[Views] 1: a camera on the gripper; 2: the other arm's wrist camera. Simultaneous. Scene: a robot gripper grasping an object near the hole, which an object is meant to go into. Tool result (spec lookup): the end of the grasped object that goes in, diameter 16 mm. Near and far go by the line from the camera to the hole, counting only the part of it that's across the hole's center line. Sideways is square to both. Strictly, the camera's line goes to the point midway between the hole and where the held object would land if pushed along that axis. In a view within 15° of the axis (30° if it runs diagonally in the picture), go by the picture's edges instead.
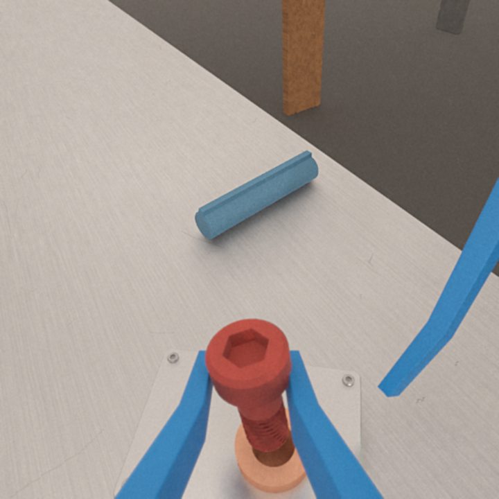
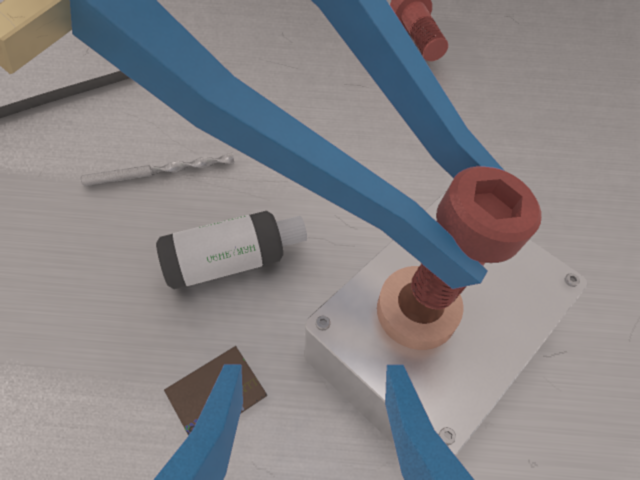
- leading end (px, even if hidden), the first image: [267, 431]
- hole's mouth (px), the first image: [273, 443]
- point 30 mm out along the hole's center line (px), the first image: [270, 408]
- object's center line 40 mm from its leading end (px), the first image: [250, 365]
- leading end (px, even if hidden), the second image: [432, 289]
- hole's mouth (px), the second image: [421, 301]
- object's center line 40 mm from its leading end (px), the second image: [483, 219]
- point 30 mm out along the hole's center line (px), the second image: [442, 257]
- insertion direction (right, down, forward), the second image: [-0.03, 0.54, 0.84]
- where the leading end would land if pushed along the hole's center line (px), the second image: [427, 300]
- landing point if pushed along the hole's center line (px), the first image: [268, 439]
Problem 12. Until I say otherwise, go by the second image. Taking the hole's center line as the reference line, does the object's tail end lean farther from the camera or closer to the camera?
farther
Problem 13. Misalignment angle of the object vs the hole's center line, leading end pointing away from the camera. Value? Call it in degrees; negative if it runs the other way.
-4
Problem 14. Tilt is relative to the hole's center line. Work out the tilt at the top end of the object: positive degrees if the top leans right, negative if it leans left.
+6°
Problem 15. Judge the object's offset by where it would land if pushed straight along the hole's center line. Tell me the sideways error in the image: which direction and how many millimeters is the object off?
Right, 2 mm
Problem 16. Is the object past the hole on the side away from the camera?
Yes
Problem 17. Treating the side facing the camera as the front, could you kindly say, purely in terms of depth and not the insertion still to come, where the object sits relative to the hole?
Behind it
